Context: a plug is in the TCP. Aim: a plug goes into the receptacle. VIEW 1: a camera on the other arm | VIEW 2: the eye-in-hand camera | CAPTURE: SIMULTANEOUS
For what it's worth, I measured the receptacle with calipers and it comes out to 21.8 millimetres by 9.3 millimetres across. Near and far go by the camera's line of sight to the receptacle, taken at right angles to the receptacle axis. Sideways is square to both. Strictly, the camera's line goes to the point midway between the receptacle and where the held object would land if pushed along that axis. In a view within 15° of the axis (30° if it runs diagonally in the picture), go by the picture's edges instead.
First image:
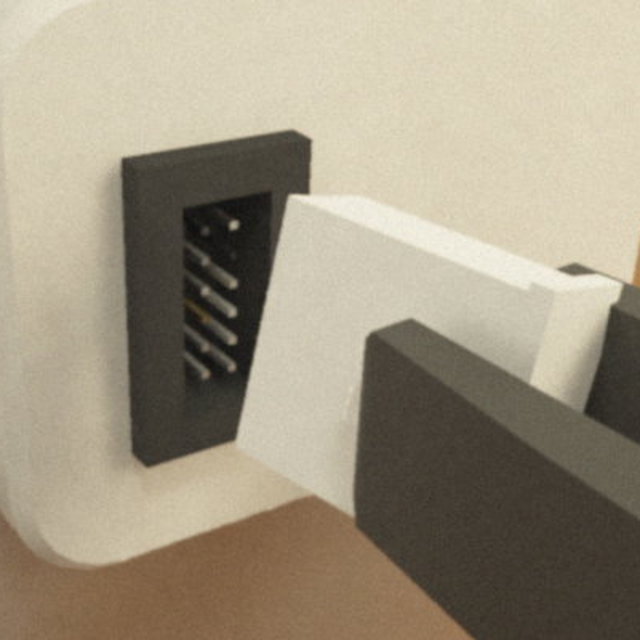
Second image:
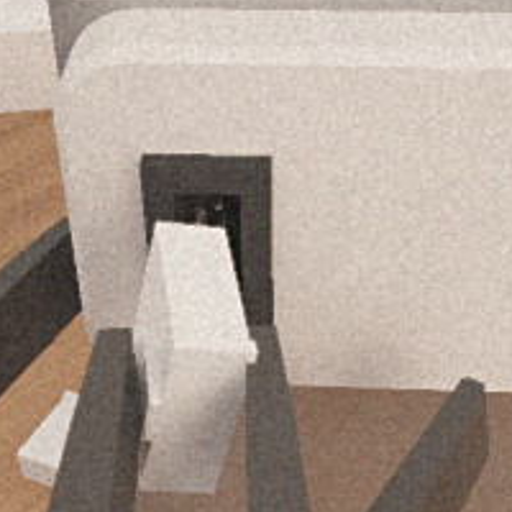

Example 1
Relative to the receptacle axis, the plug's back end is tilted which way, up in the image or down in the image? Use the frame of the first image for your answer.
up
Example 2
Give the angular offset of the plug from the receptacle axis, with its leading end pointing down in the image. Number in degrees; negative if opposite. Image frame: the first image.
8
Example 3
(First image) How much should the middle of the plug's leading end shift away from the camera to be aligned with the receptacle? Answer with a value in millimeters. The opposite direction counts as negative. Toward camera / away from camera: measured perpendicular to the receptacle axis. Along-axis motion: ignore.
6.3
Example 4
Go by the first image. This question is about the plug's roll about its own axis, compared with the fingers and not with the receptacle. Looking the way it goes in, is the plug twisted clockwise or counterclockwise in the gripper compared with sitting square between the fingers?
It's twisted clockwise in the gripper.
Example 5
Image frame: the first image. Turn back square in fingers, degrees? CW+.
-14°
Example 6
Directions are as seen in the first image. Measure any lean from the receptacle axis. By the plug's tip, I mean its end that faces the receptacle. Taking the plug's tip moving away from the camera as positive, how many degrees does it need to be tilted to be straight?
9°
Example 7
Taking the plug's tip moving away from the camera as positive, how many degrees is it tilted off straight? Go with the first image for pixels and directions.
-9°
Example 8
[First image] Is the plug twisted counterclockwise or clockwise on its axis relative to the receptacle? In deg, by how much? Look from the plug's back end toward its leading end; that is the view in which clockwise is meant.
14° clockwise
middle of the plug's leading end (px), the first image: [295, 320]
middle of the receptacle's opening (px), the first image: [227, 308]
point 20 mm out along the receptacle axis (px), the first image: [351, 403]
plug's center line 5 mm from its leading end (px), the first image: [340, 342]
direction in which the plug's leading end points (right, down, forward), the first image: [-0.73, -0.37, 0.58]
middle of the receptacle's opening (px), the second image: [209, 257]
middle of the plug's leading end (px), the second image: [174, 290]
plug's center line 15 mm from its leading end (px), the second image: [186, 369]
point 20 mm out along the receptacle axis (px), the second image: [194, 351]
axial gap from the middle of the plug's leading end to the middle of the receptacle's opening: 15.4 mm
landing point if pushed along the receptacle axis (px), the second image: [187, 221]
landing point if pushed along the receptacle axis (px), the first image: [201, 252]
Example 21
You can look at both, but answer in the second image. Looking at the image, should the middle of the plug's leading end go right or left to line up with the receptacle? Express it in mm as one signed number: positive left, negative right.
-3.9
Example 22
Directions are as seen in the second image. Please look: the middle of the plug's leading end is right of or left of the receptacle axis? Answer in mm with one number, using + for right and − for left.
-3.9
